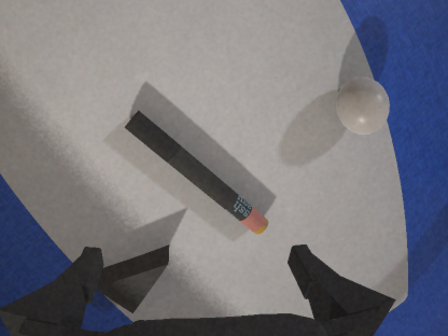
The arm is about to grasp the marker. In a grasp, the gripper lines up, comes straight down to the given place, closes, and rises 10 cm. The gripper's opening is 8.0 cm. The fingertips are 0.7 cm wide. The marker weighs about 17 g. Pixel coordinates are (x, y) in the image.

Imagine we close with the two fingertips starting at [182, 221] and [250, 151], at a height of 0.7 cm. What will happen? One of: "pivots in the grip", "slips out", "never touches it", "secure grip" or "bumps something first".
secure grip
